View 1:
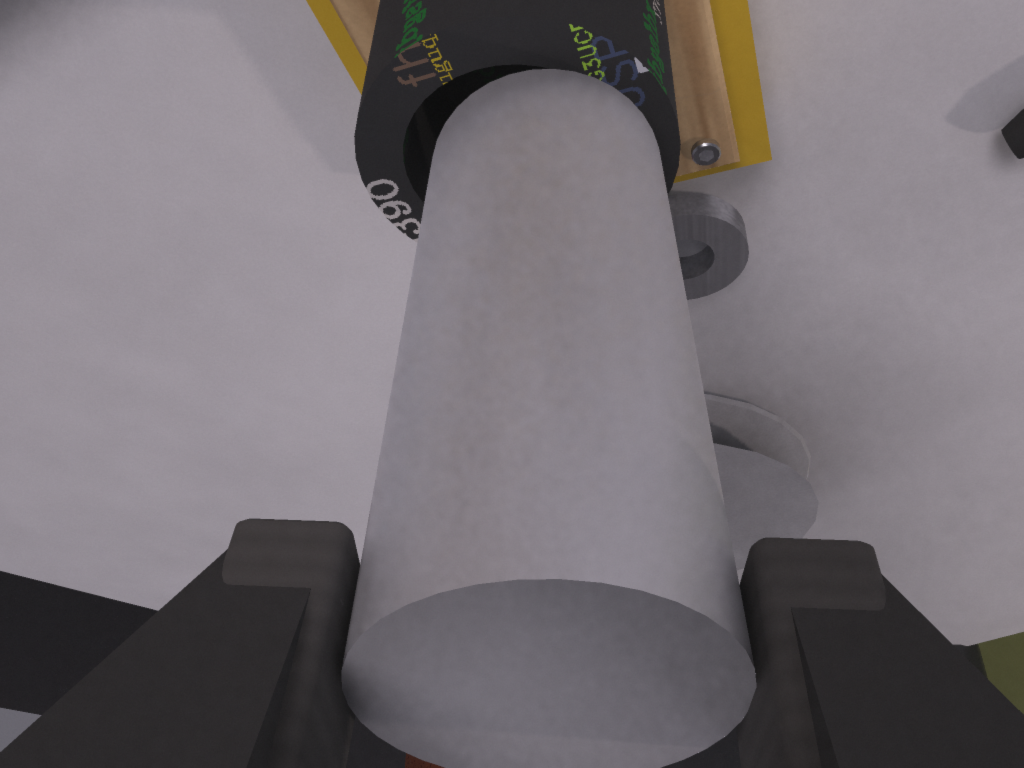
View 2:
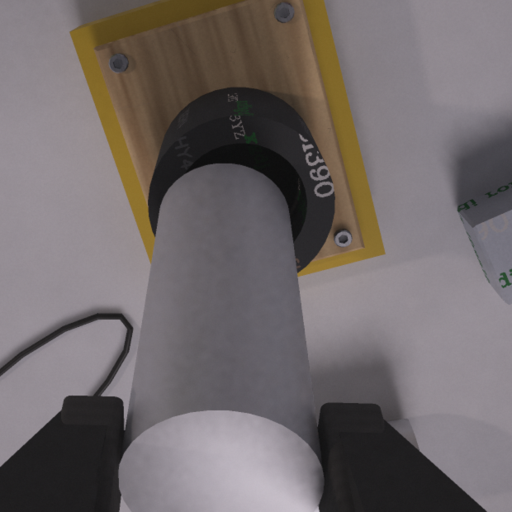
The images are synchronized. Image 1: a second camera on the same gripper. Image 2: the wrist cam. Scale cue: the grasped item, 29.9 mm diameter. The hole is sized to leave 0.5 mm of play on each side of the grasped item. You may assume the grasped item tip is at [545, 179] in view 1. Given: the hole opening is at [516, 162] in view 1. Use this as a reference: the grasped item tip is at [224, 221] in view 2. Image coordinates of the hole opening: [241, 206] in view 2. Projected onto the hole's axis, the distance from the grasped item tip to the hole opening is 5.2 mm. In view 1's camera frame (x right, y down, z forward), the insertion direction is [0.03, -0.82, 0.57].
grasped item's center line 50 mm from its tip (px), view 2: [221, 377]
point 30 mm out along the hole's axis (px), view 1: [510, 337]
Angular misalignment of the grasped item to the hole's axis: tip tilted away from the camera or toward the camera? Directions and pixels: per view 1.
away
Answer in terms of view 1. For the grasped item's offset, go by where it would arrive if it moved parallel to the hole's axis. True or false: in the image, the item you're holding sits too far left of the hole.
False
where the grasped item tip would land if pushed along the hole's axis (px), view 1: [546, 152]
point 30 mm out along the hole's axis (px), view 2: [245, 258]
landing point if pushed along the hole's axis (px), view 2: [223, 213]
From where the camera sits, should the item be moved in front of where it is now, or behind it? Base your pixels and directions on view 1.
behind
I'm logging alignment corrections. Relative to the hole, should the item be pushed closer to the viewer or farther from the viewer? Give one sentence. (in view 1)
It should be pushed farther from the viewer.
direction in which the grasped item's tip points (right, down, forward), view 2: [0.05, -0.50, 0.86]
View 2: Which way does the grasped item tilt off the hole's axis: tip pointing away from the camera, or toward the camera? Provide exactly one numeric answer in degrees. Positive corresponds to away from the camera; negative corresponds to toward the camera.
-11.4
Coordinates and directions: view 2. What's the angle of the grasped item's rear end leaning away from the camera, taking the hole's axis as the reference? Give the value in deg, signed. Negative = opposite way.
+11.4
